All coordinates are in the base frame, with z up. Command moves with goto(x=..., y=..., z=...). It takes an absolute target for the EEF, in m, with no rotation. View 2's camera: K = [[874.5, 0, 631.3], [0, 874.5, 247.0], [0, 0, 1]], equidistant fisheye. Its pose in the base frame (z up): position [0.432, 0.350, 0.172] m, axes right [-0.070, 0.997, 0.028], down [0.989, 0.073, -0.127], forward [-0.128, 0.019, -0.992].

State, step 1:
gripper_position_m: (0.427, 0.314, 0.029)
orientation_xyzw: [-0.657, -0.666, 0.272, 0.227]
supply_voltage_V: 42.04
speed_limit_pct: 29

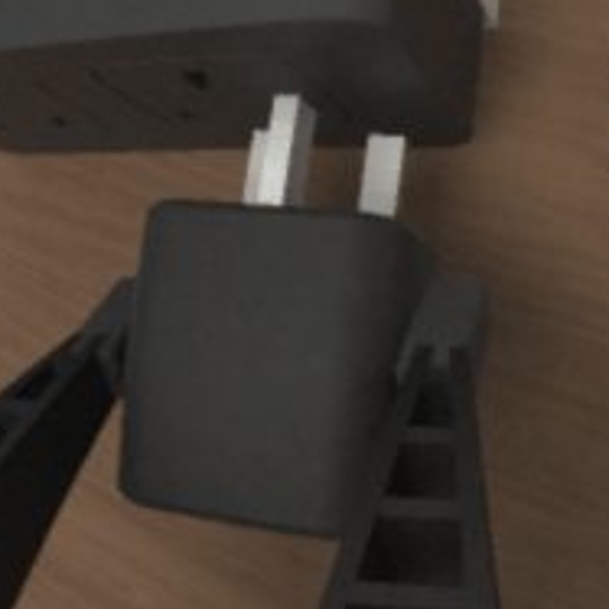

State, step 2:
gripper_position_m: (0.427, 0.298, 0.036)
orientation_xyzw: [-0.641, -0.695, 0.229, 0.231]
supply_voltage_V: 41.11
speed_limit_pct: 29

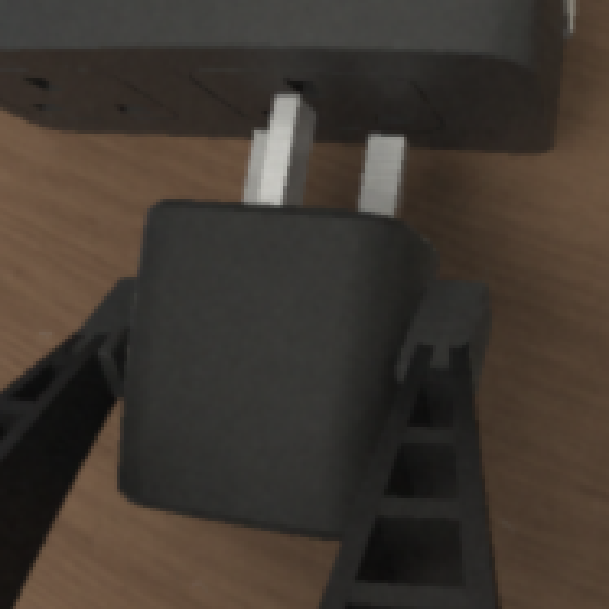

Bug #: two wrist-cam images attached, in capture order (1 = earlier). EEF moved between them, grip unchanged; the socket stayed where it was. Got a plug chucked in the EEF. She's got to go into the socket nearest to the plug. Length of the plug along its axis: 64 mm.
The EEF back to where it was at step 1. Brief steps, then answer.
Now at (0.427, 0.298, 0.036)
Move by (0.000, 0.016, -0.007)
x: 0.427 + 0.000 = 0.427
y: 0.298 + 0.016 = 0.314
z: 0.036 - 0.007 = 0.029
Answer: goto(x=0.427, y=0.314, z=0.029)
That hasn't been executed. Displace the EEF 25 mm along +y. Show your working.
Now at (0.427, 0.298, 0.036)
Move by (0.000, 0.025, 0.000)
x: 0.427 + 0.000 = 0.427
y: 0.298 + 0.025 = 0.323
z: 0.036 + 0.000 = 0.036
Answer: goto(x=0.427, y=0.323, z=0.036)
